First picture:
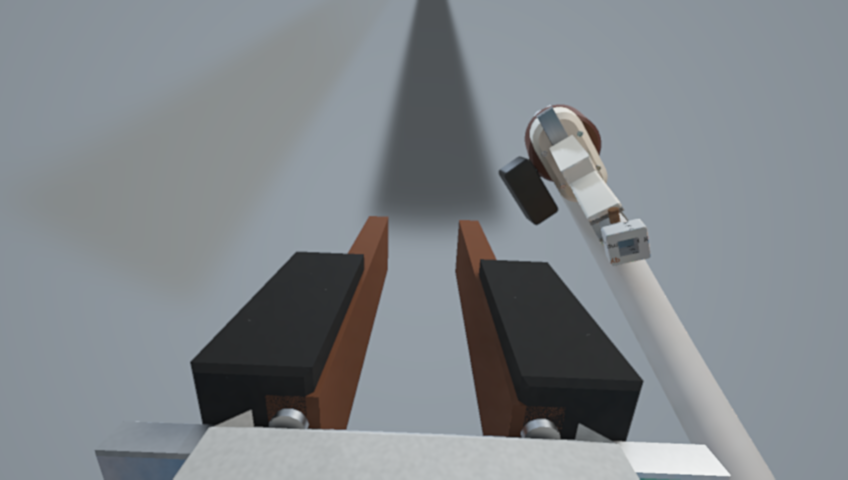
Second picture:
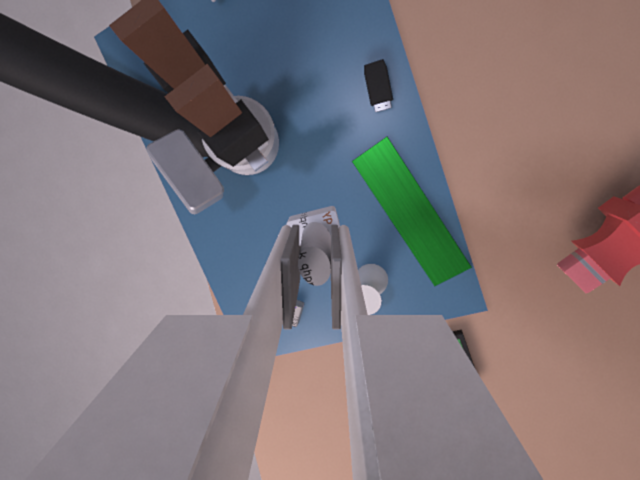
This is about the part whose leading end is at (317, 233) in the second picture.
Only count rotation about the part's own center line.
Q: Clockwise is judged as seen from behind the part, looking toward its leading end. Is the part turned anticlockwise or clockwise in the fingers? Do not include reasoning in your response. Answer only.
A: anticlockwise
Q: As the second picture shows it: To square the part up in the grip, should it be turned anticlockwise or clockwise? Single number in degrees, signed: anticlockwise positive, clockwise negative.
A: -14
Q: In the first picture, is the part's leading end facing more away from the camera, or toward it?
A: toward
